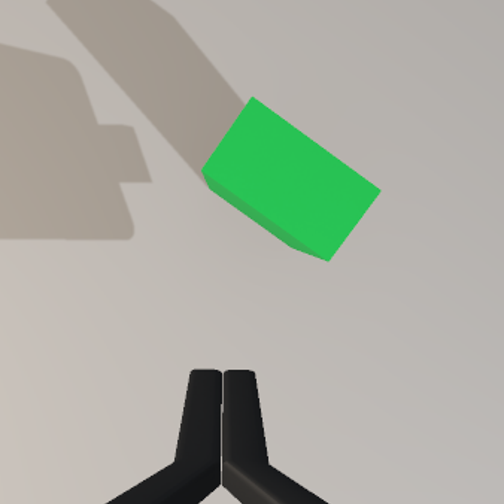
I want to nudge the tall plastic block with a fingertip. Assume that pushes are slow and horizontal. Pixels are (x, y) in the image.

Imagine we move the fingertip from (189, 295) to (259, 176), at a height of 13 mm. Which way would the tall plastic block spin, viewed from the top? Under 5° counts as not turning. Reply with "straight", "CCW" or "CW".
CW
